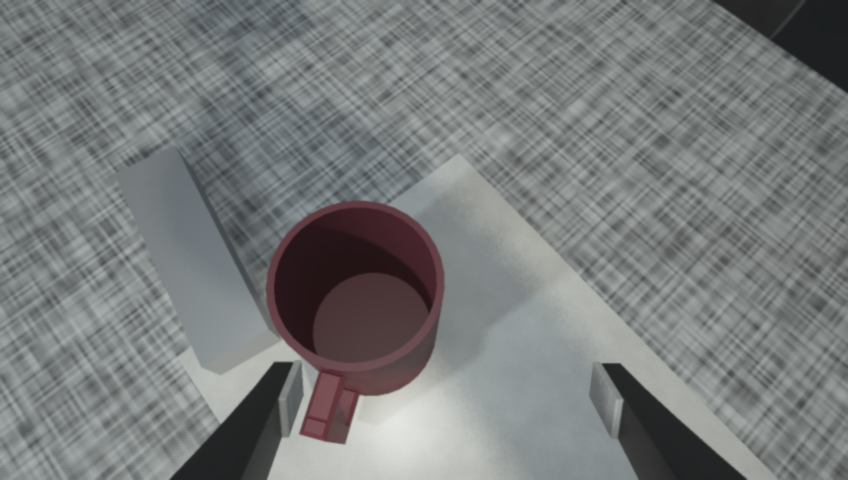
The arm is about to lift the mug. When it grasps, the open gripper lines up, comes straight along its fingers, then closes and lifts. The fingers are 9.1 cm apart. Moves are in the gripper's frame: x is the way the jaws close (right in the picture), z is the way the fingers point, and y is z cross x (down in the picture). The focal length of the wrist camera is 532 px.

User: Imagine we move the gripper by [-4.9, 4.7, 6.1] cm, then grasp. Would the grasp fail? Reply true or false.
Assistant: false

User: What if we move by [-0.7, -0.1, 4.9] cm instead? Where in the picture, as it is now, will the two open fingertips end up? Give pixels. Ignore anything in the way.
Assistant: [309, 306] and [535, 307]

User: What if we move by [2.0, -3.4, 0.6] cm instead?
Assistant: [364, 269] and [660, 271]

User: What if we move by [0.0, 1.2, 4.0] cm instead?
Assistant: [325, 348] and [556, 349]

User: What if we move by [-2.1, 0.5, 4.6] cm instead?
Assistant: [273, 322] and [500, 323]

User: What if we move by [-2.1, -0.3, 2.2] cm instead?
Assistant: [256, 334] and [513, 335]

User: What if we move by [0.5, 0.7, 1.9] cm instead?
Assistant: [329, 365] and [585, 366]

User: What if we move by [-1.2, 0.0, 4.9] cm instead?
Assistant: [298, 309] and [523, 310]
